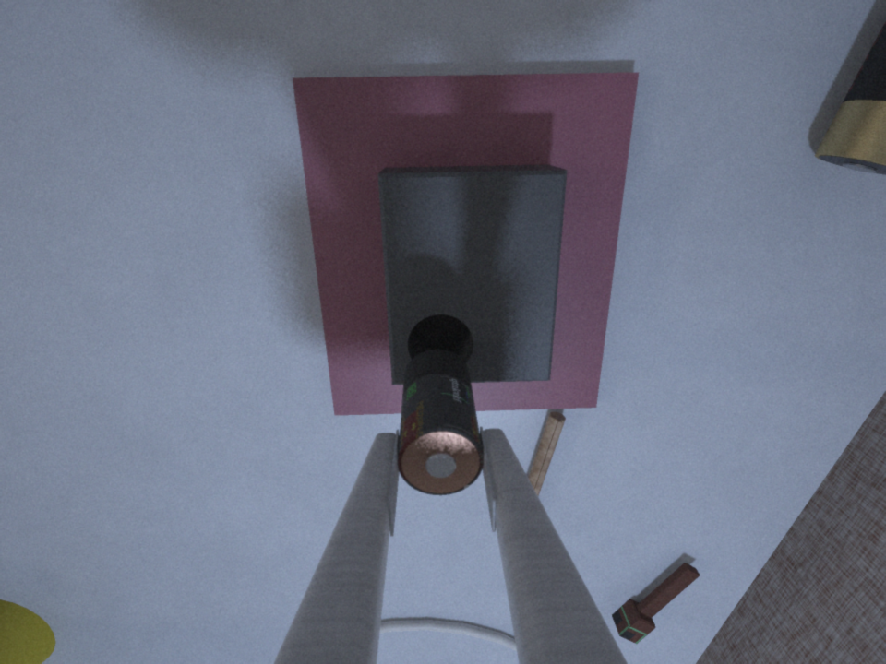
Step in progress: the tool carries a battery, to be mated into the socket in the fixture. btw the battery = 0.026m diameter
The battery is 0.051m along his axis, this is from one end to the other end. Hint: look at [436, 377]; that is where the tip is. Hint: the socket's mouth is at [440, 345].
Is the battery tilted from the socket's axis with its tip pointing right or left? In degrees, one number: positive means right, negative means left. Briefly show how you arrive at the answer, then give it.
Tip at [436, 377]
50 mm back along its center line: [440, 463]
If it were straight, that would be at [439, 458]
The difference has a component of 0.7 px right
At about 3.35 px/mm, that's 0.7 / 3.35 = 0.2 mm
Its tail end leans asin(0.2 / 50) = 0° that way
Answer: 0
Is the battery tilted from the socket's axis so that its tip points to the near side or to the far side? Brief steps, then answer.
If it were straight, the battery would be seen about 29° from end-on
It's seen about 31° from end-on
Its tail end leans 31 - 29 = 2° to the far side, so its tip points to the near side
Answer: Near side
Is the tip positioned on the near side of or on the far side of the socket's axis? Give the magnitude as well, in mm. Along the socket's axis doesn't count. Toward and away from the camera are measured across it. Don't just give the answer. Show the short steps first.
Tip at [436, 377], socket at [440, 345]
Gap along the axis ≈ 10.0 mm
Pushed straight in, it lands at [436, 366]
Its miss has a component of 20.9 px to the far side
Scale that way ≈ 2.2 px/mm
Offset = 20.9 / 2.2 = 9.5 mm
Answer: Far side, 9.5 mm
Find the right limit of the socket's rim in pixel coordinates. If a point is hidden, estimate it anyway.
[473, 343]
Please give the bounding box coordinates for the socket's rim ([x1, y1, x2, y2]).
[407, 314, 473, 374]
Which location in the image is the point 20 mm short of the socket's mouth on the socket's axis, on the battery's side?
[441, 367]
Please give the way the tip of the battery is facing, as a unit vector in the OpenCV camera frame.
[-0.03, -0.43, 0.90]
